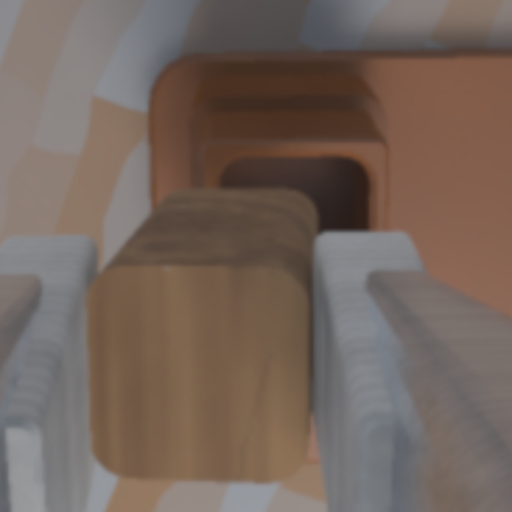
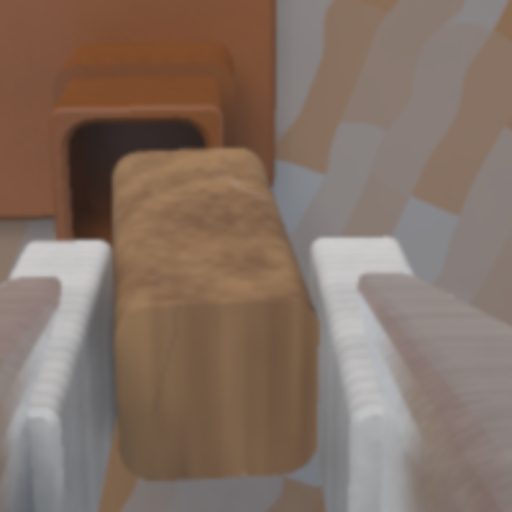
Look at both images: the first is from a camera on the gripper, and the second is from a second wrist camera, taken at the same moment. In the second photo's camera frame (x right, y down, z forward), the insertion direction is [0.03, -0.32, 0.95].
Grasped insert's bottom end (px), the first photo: [236, 268]
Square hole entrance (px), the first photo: [294, 231]
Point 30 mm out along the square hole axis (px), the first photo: [309, 315]
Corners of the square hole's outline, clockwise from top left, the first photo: [218, 158], [371, 156], [368, 301], [220, 302]
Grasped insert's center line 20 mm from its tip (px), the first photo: [218, 315]
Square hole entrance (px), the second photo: [137, 191]
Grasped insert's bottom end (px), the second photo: [189, 220]
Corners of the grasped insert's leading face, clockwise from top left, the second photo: [111, 153], [264, 146], [263, 284], [118, 291]
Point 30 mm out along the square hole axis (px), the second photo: [120, 274]
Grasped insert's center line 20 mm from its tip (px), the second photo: [202, 297]
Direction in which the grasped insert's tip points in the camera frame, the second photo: [-0.06, -0.40, 0.92]
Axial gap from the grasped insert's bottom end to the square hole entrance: 14 mm
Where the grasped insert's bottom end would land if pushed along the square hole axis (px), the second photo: [191, 187]
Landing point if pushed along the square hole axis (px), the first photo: [235, 234]
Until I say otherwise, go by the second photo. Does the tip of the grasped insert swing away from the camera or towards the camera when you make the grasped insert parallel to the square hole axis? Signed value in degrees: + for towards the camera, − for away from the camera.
-4
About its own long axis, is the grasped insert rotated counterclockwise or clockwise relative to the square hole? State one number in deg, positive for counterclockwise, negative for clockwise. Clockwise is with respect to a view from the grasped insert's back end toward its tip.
0
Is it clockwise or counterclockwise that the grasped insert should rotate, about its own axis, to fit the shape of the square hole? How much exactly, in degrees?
0 deg
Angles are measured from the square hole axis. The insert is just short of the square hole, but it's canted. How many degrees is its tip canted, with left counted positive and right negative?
+5°
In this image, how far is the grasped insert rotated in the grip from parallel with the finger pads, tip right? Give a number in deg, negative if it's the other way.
-5
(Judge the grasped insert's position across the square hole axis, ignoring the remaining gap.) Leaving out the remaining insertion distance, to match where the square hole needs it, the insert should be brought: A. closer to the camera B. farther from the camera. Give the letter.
B
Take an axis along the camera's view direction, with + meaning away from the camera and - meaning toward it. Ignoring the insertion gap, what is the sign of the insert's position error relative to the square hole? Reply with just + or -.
-
